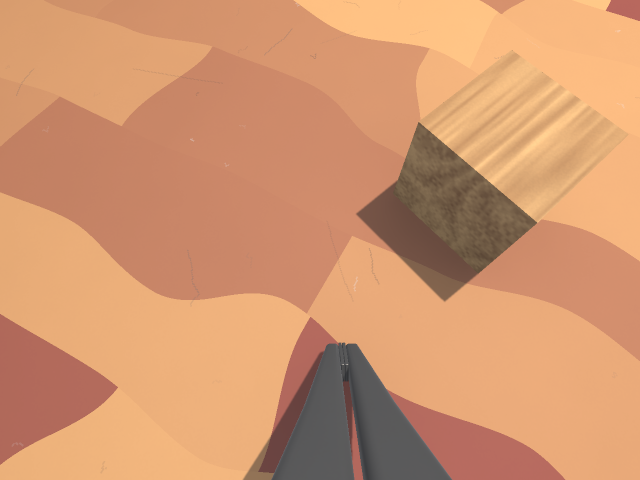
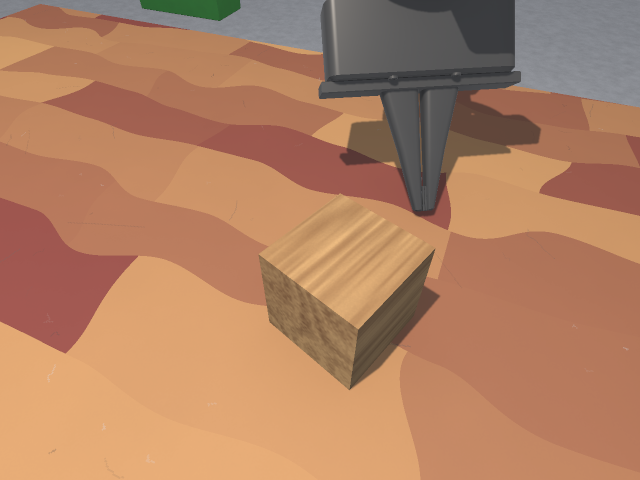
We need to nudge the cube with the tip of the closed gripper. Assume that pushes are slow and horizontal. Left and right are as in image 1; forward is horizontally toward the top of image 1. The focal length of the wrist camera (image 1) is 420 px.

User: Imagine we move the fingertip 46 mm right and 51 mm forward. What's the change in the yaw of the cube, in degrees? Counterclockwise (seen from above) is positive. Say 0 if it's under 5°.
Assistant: 0
